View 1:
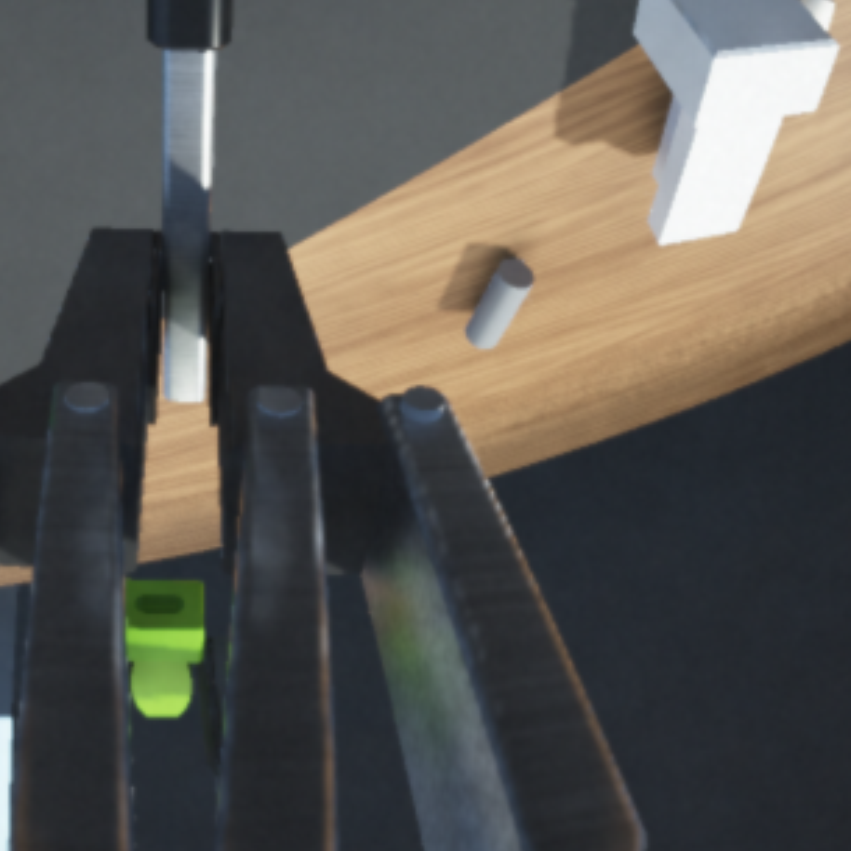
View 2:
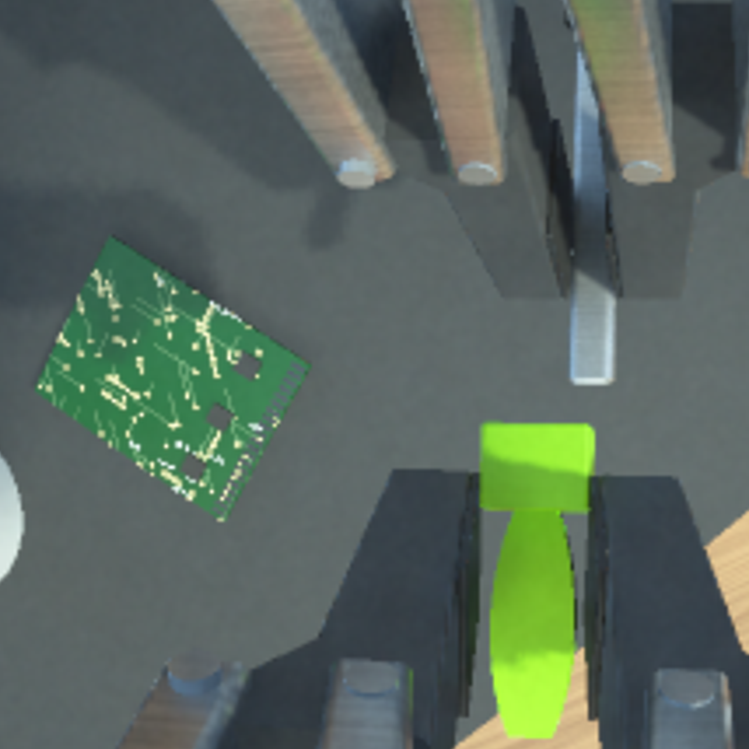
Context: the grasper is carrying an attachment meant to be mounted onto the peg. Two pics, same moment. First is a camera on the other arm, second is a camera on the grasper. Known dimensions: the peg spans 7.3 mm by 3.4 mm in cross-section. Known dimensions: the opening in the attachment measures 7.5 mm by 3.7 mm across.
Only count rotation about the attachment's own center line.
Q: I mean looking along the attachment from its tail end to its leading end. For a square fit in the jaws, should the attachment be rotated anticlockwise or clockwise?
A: Clockwise
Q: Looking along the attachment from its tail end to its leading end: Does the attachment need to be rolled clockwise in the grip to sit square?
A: Yes
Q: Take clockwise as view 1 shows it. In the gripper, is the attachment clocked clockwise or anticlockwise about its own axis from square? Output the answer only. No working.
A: Clockwise
